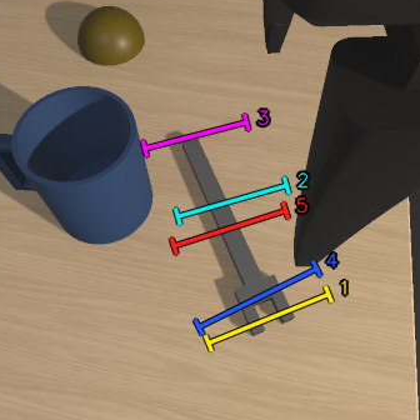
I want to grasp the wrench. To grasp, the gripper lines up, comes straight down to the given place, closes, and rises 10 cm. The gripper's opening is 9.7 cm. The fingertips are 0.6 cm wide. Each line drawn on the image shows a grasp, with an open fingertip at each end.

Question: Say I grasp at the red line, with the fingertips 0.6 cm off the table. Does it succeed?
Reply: Yes
